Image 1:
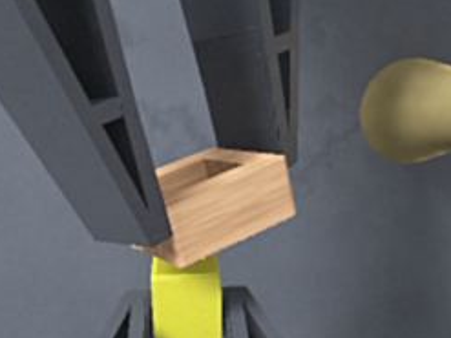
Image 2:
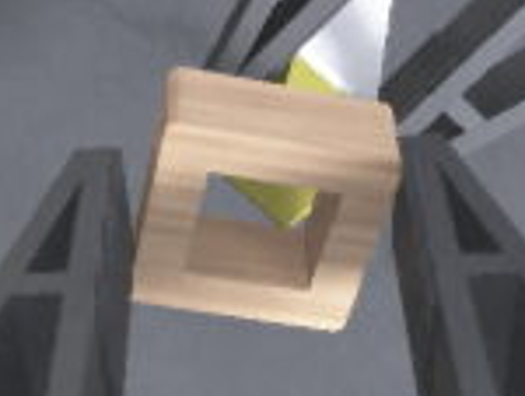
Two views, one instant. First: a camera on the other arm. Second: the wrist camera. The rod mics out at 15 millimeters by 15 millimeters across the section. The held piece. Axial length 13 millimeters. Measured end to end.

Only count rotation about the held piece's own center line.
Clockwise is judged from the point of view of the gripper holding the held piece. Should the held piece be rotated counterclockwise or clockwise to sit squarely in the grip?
counterclockwise
